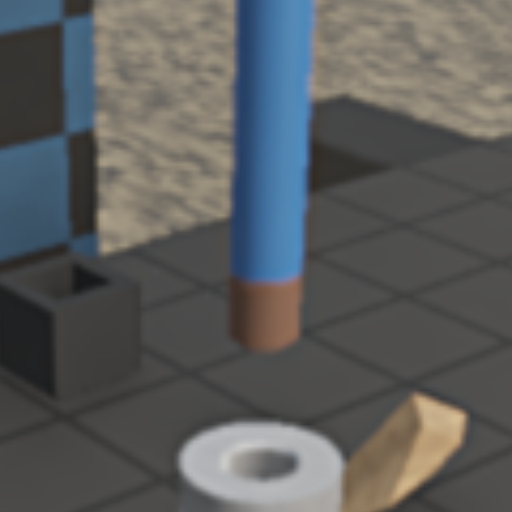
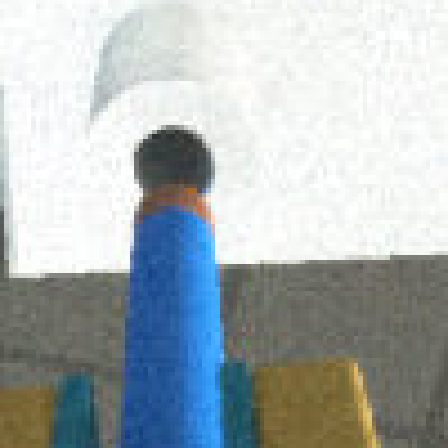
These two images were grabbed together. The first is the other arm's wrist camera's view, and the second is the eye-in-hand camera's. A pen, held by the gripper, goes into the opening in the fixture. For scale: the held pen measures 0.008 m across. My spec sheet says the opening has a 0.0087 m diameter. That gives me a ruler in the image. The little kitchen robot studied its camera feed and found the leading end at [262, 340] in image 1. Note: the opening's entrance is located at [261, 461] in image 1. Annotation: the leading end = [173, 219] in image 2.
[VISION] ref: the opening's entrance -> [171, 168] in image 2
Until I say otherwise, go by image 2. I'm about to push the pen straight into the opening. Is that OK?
Not yet. Shift the pen 1 mm toward the camera. Then guide it straight in.

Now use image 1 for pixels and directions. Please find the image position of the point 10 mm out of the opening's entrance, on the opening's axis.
[263, 386]

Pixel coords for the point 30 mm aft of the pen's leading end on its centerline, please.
[271, 78]

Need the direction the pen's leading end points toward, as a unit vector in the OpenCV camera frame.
[0.01, 0.86, 0.52]

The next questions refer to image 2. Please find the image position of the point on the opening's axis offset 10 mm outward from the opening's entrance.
[171, 195]

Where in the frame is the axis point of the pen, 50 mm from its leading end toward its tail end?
[173, 416]

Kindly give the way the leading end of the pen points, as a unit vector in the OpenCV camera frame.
[0.00, -0.35, 0.94]

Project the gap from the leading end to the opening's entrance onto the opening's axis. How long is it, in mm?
16 mm

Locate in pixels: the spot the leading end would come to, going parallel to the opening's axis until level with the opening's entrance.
[173, 175]

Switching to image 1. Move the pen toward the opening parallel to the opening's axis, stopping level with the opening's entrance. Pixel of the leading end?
[258, 464]

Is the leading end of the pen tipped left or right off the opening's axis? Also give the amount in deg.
0°
